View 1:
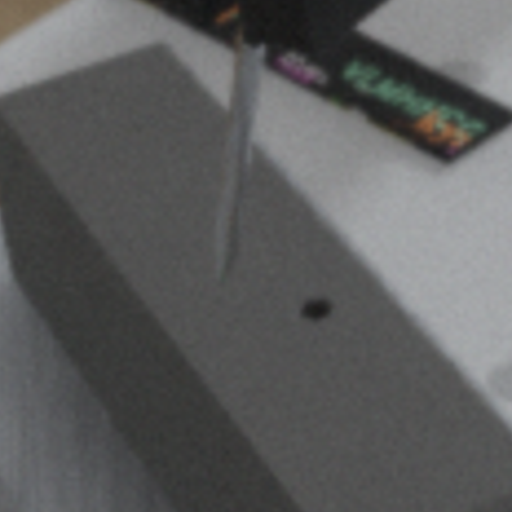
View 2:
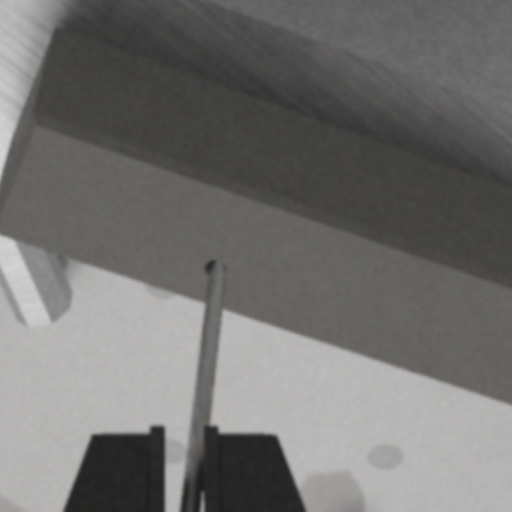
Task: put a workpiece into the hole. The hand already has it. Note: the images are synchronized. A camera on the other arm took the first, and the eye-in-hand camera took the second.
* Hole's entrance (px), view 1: (315, 308)
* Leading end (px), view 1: (221, 283)
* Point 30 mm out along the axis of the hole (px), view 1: (282, 8)
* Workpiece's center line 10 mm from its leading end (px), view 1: (234, 176)
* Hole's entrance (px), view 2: (215, 268)
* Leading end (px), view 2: (219, 255)
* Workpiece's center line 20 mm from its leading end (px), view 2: (201, 411)
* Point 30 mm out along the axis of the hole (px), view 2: (212, 462)
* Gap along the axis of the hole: 8.8 mm
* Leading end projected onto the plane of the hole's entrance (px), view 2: (220, 208)
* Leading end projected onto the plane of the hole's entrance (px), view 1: (233, 366)
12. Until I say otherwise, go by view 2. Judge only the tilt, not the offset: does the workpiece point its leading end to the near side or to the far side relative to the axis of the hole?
Near side
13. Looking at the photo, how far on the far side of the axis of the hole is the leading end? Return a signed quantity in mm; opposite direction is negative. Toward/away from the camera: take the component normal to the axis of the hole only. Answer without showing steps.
-9.6
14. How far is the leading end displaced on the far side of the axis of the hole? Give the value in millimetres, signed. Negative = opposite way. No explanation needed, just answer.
-9.6
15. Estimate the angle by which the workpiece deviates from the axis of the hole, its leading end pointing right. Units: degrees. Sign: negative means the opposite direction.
5
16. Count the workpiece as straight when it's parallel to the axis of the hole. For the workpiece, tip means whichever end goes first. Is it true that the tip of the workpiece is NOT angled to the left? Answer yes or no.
yes
